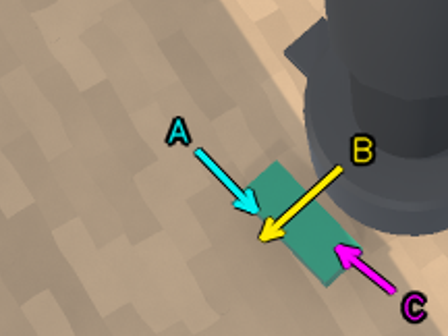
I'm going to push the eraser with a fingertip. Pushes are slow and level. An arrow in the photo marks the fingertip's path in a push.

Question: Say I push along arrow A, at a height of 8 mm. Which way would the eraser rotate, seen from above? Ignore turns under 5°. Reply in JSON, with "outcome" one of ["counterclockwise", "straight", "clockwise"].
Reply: {"outcome": "counterclockwise"}
